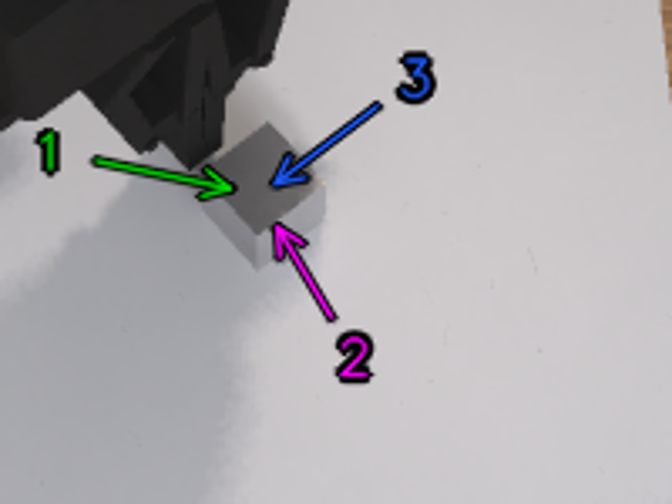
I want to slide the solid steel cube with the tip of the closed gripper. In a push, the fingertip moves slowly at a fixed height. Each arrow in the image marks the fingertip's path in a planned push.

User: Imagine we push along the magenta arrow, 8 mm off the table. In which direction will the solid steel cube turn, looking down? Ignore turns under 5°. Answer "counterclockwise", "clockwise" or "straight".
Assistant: straight
